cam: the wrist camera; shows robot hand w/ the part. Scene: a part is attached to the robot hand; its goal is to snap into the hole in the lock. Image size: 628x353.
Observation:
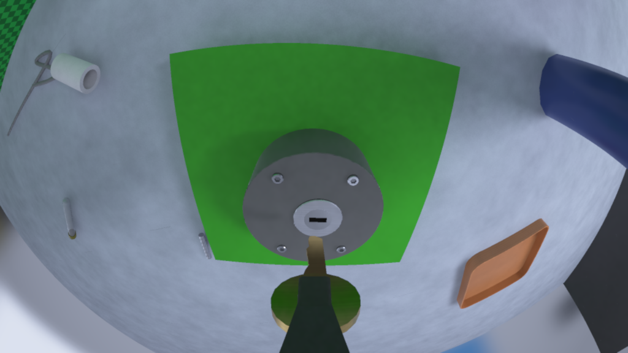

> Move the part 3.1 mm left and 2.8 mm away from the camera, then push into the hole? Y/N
No. That move goes the wrong way. Swing the part's rear end 19° away from the camera, pivoting on its tip. Roll it 3° clockwise, as seen from its rear end. Shift the part 3.1 mm right and 2.8 mm away from the camera. Then slide it straight in.
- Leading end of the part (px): (312, 238)
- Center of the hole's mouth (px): (317, 219)
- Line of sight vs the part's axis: 27°
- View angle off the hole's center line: 42°
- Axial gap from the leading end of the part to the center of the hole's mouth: 16.2 mm
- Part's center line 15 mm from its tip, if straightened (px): (313, 263)
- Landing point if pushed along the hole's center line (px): (311, 216)
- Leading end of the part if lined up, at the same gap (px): (319, 242)
